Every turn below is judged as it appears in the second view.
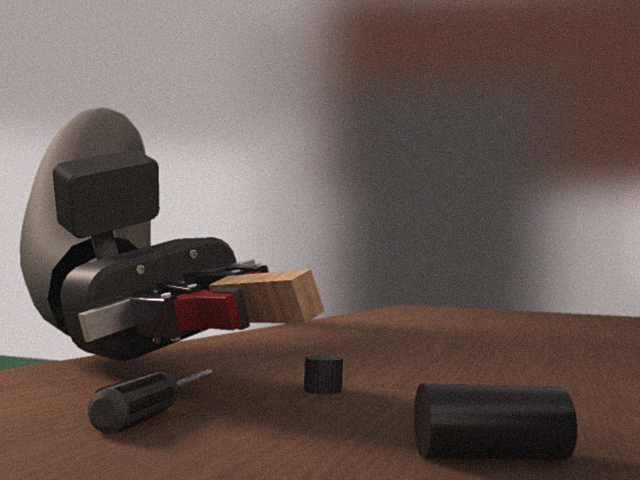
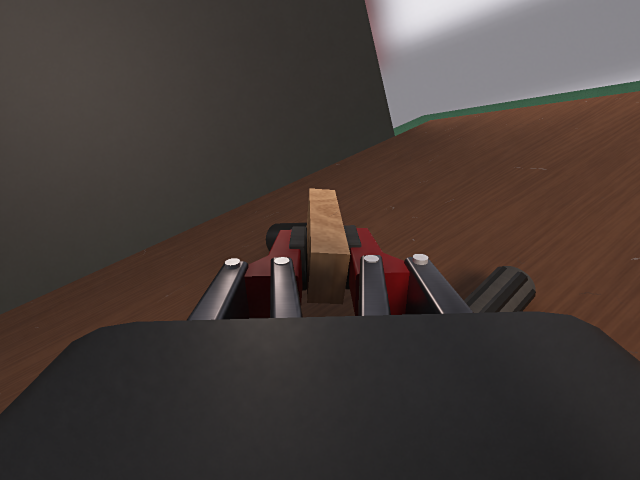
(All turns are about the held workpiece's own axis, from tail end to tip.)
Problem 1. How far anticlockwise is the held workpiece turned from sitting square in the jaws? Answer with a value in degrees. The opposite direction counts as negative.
-6
